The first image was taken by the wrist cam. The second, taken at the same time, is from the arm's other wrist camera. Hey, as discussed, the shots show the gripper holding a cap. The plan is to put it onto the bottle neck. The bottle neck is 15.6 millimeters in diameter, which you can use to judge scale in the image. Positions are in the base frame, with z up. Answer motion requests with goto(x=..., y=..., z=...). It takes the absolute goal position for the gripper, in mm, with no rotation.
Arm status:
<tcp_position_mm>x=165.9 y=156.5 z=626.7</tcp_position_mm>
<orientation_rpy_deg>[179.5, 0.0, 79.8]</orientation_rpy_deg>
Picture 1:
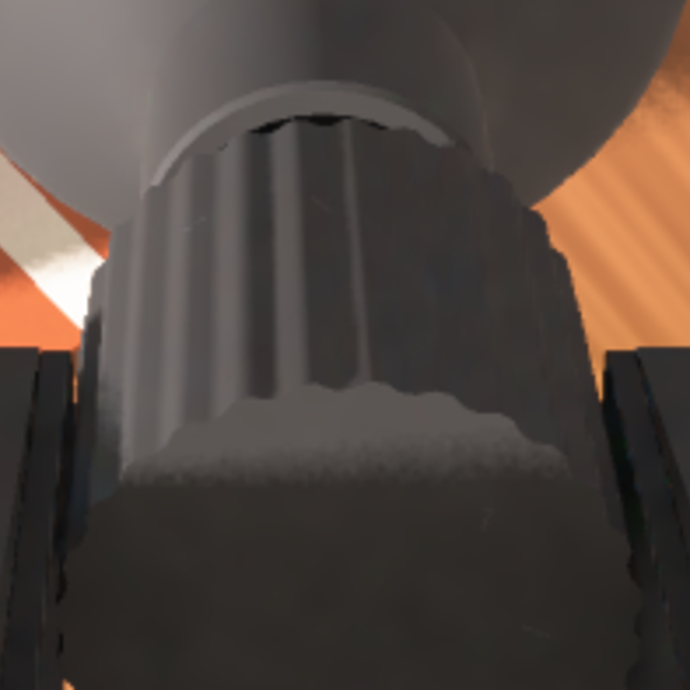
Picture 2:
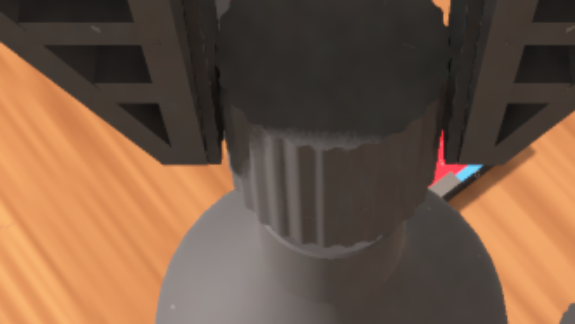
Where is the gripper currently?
x=165.9 y=156.5 z=626.7
